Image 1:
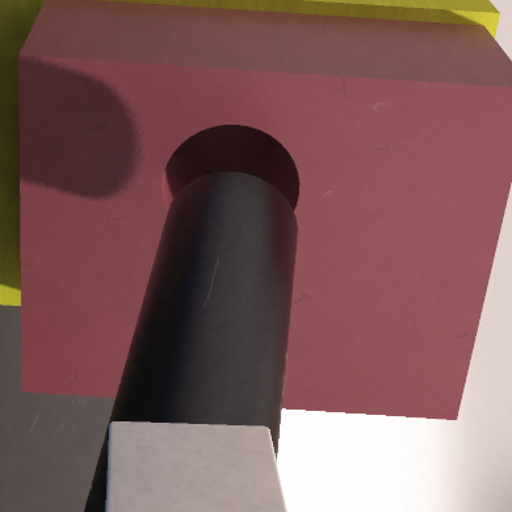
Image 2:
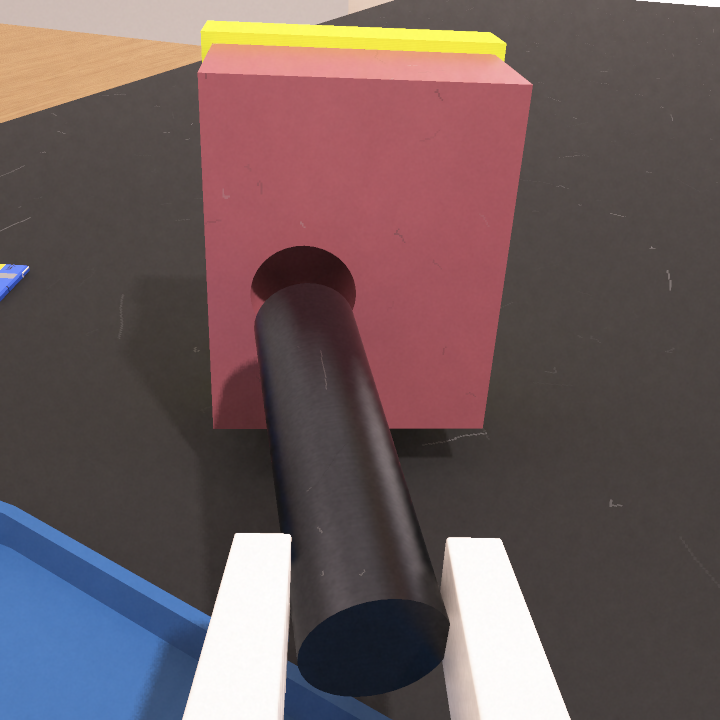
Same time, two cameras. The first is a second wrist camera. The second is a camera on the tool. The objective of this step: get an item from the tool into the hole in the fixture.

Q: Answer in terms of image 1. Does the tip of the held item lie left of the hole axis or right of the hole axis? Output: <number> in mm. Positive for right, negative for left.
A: -0.1

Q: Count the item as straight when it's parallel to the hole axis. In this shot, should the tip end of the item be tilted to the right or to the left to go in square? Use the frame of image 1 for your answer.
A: It should be tilted to the left.

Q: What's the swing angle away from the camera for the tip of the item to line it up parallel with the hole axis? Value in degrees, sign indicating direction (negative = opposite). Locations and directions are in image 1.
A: 5.3

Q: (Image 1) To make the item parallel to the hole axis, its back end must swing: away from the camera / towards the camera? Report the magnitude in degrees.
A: 5.3° towards
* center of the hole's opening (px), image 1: (230, 189)
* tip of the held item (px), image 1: (231, 229)
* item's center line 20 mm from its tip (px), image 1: (215, 318)
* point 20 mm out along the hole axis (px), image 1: (233, 254)
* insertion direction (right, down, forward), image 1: [0.03, -0.48, 0.88]
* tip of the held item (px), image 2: (304, 326)
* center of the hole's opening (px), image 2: (303, 295)
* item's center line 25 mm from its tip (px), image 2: (324, 416)
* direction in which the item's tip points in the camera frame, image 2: [-0.17, -0.58, 0.80]
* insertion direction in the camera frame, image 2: [-0.07, -0.49, 0.87]
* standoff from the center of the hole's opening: 12.9 mm
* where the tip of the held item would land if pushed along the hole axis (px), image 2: (303, 295)
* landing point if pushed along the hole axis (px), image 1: (229, 189)

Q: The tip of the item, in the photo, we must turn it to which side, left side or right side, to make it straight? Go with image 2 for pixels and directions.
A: right

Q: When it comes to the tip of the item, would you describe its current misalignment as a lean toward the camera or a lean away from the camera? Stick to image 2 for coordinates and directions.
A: Toward

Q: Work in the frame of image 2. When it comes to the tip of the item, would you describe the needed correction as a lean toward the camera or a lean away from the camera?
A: Away
